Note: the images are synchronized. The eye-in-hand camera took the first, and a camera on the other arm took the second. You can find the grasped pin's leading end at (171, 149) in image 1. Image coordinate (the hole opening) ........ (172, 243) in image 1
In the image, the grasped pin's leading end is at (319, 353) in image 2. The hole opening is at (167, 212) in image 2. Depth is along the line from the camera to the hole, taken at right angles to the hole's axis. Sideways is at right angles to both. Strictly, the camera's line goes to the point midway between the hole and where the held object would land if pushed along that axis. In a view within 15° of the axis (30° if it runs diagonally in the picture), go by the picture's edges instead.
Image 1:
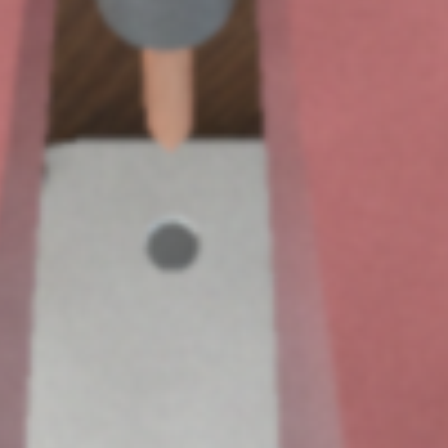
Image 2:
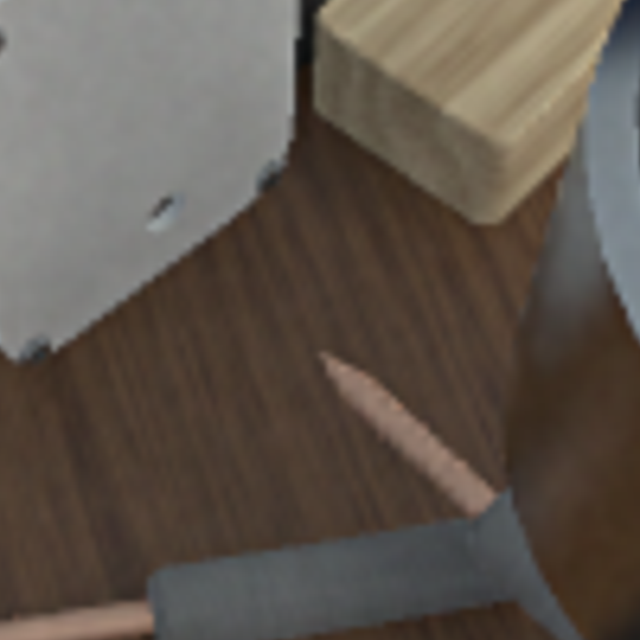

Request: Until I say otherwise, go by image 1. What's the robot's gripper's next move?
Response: It's lined up and straight, so push it straight in.
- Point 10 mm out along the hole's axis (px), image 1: (171, 218)
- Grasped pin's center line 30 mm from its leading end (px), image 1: (167, 30)
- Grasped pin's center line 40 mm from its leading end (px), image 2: (506, 527)
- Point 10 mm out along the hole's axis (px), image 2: (208, 251)
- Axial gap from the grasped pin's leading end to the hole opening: 35.8 mm
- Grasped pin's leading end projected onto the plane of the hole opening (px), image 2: (166, 209)
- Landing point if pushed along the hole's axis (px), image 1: (173, 249)
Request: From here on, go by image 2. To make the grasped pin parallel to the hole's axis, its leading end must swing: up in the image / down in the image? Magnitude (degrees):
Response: 0 degrees
